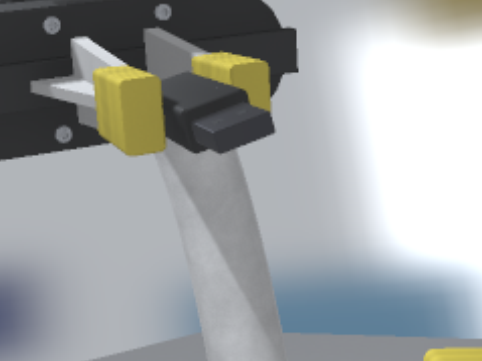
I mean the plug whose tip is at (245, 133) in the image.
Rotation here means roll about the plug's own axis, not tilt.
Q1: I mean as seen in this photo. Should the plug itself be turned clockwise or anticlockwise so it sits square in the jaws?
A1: clockwise
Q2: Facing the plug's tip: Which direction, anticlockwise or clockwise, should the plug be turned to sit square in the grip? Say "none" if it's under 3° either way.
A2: clockwise
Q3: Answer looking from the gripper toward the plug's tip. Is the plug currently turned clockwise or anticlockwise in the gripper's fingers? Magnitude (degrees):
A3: clockwise, 11.8°
